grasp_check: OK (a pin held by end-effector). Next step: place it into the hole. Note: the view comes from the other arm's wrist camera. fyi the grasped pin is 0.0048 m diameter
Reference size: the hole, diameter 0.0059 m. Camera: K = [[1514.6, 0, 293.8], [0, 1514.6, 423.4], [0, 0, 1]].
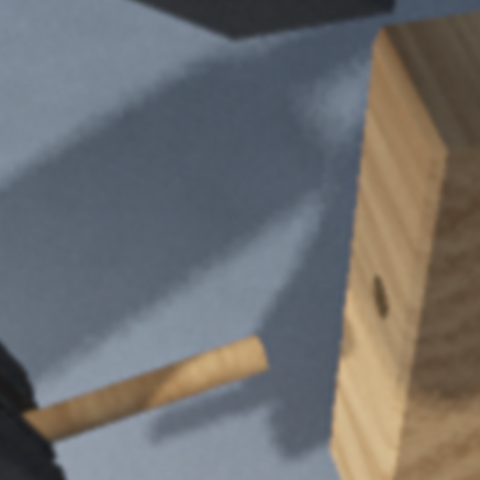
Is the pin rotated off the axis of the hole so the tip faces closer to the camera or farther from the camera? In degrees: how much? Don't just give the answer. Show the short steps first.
If it were straight, the pin would be seen about 79° from end-on
It's seen about 80° from end-on
Its back end leans 80 - 79 = 1° farther from the camera, so its tip points closer to the camera
Final answer: Closer, 1°

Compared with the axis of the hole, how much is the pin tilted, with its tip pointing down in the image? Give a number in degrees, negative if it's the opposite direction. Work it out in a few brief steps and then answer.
Tip at [260, 352]
20 mm back along its center line: [111, 404]
If it were straight, that would be at [106, 383]
The difference has a component of 21.6 px down in the image
At about 8.02 px/mm, that's 21.6 / 8.02 = 2.7 mm
Its back end leans asin(2.7 / 20) = 8° that way, so its tip points up in the image
Final answer: -8

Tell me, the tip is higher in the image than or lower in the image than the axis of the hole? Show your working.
Tip at [260, 352], hole at [380, 297]
Gap along the axis ≈ 16.4 mm
Pushed straight in, it lands at [382, 328]
Its miss has a component of 30.6 px down in the image
Scale that way ≈ 7.78 px/mm
Offset = 30.6 / 7.78 = 3.9 mm
Final answer: Lower

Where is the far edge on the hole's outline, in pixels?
[374, 299]

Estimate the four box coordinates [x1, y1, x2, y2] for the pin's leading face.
[253, 334, 267, 370]

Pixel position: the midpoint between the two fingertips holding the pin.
[2, 456]

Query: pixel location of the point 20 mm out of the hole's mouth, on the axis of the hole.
[229, 326]

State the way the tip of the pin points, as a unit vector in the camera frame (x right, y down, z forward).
[0.93, -0.33, 0.18]

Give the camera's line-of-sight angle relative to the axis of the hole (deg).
74°

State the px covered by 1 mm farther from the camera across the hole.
2.2

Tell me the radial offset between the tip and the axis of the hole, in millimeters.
4.4 mm
